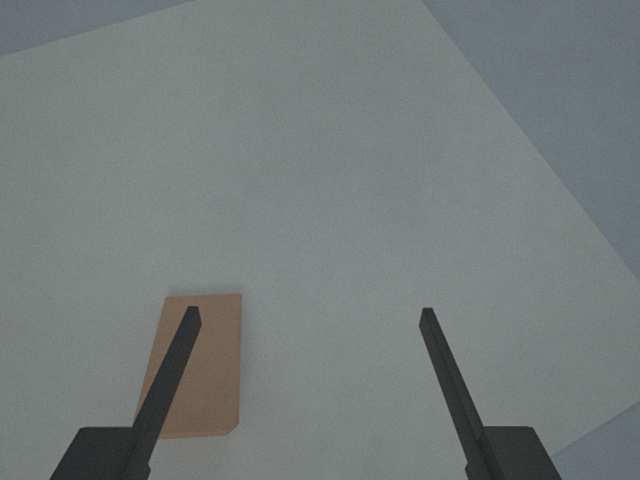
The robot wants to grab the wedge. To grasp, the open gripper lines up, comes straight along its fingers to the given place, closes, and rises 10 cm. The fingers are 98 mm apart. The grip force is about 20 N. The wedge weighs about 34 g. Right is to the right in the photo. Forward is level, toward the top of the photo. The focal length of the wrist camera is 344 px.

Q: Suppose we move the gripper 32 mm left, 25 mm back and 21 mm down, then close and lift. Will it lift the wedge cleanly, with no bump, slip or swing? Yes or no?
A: Yes

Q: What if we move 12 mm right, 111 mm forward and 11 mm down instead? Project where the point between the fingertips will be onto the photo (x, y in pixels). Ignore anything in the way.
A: [334, 124]

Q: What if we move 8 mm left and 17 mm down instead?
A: [295, 320]
